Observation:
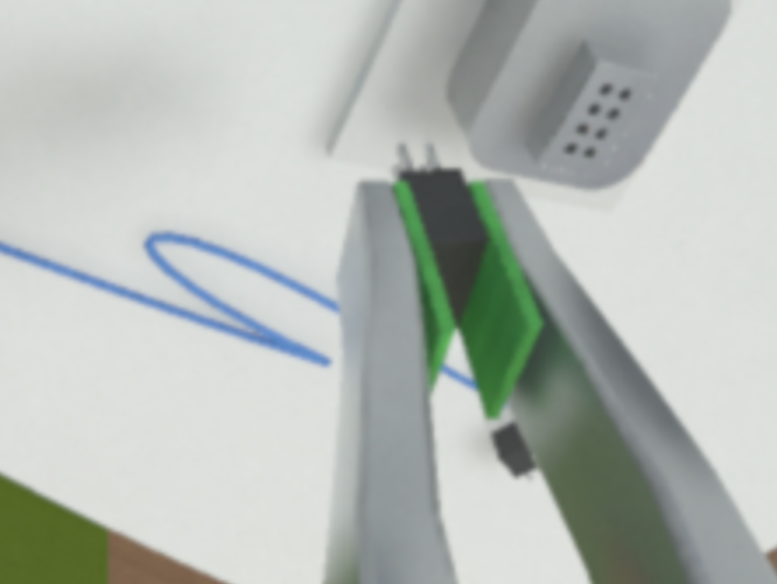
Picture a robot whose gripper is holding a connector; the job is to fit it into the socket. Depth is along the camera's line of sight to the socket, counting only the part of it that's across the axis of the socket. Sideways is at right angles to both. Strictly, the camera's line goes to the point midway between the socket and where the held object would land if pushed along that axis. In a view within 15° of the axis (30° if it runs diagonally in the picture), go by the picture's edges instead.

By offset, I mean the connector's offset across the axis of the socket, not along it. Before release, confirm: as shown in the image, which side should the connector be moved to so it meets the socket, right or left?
Right
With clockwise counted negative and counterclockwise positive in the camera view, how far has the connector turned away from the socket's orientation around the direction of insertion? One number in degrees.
+13.7°
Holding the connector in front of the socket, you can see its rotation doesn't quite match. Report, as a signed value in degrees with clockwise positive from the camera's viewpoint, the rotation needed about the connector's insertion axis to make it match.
+13.7 degrees
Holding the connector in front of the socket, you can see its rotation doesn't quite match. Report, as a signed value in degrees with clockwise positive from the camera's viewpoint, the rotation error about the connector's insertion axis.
-13.7 degrees
